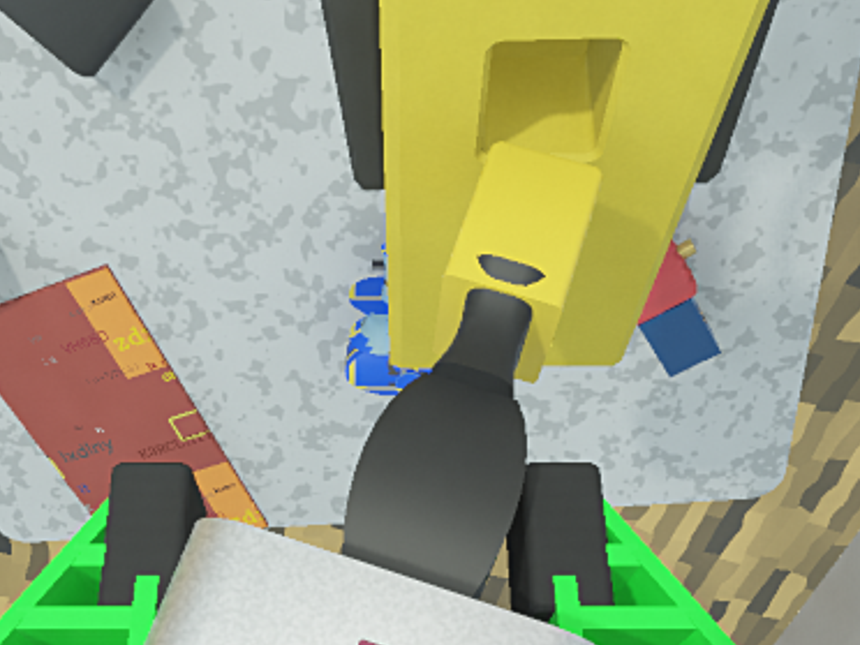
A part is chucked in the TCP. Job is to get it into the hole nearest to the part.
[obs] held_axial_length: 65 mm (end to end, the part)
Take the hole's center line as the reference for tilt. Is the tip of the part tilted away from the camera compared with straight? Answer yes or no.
yes

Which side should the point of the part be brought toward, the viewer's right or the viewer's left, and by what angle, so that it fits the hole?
The viewer's left, 18°

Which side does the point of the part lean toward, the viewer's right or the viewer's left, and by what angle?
The viewer's right, 18°

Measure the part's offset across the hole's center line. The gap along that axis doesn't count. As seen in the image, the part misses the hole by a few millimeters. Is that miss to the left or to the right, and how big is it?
To the left, 1.9 mm

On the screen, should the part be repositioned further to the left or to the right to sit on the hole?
It should be repositioned further to the right.

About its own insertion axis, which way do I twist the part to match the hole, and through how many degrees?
Counterclockwise, through 2 degrees.

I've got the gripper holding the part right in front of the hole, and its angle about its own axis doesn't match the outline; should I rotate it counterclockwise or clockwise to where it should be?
Rotate it 2° counterclockwise.

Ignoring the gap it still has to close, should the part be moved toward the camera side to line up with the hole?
Yes
